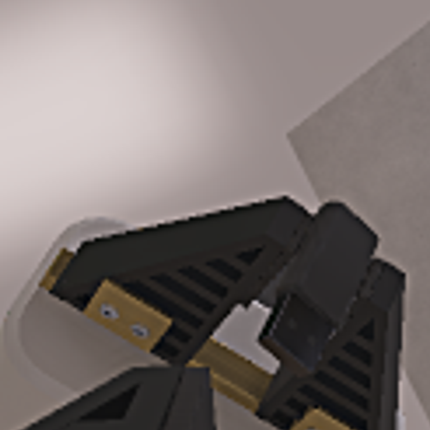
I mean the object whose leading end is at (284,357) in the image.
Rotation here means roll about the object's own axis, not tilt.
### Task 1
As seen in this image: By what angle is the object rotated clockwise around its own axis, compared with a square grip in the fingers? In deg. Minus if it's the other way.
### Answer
15.4
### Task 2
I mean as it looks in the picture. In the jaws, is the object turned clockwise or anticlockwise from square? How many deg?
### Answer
15.4° clockwise
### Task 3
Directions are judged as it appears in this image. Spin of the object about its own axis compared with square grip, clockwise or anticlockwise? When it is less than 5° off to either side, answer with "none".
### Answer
Clockwise
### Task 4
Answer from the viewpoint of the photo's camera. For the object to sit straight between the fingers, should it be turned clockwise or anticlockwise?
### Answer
Anticlockwise
